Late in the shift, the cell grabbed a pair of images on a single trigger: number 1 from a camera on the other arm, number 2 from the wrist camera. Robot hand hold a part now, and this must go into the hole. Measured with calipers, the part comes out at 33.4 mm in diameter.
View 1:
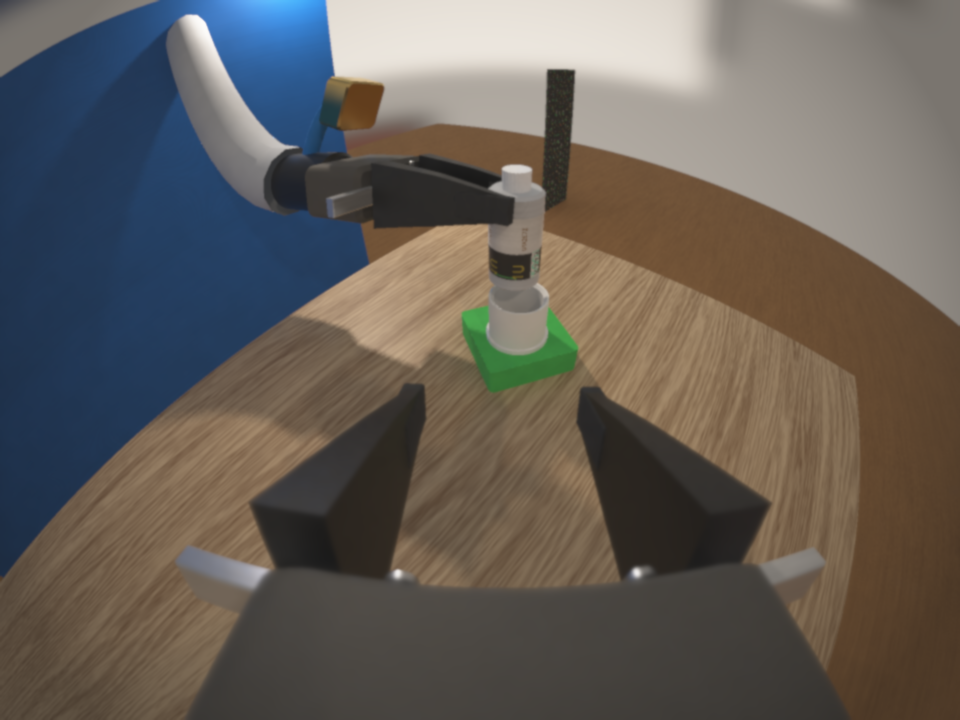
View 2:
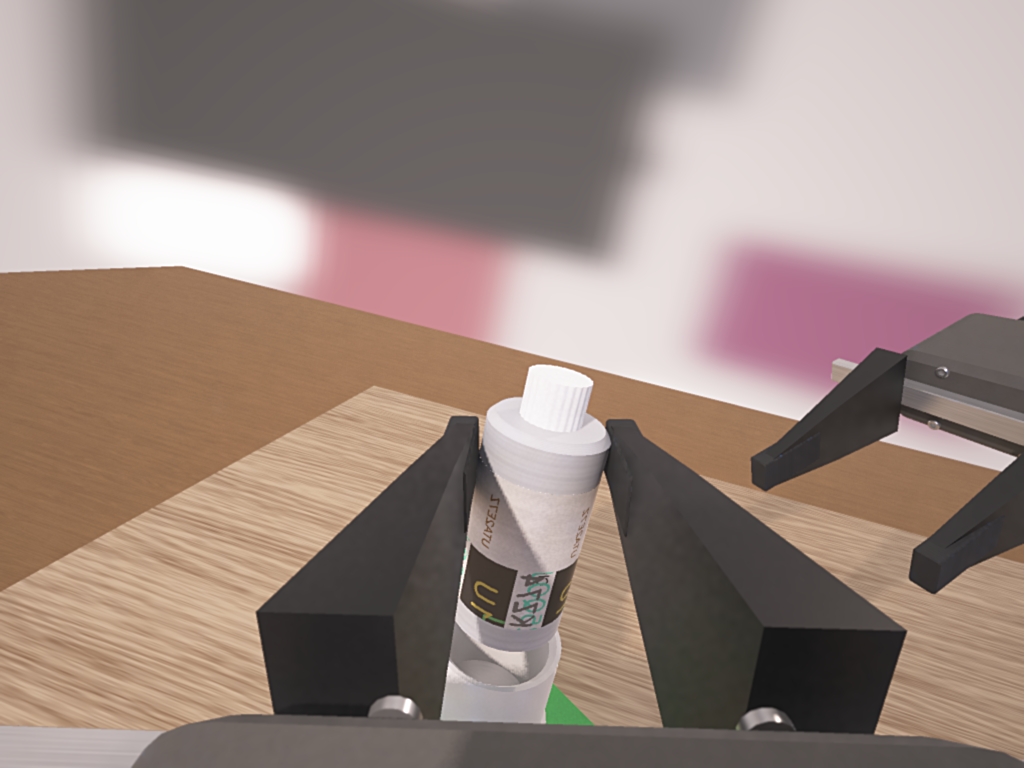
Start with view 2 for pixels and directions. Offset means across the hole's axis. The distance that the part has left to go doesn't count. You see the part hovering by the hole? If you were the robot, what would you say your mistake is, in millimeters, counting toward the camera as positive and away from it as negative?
+4.2 mm
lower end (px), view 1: x=513, y=278
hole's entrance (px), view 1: x=518, y=295
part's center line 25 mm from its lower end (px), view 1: x=515, y=245
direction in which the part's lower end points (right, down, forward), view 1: [0.02, 0.70, 0.72]
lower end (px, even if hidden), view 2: x=503, y=611
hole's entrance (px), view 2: x=497, y=632
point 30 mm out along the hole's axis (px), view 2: x=516, y=554
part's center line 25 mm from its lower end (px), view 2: x=520, y=541
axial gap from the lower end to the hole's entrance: 12.5 mm
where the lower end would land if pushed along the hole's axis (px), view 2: x=496, y=643
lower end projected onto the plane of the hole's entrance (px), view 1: x=513, y=293

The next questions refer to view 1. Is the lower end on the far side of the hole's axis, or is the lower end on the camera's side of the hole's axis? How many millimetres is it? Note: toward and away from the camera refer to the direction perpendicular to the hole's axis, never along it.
1.8 mm to the far side

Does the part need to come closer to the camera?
Yes.
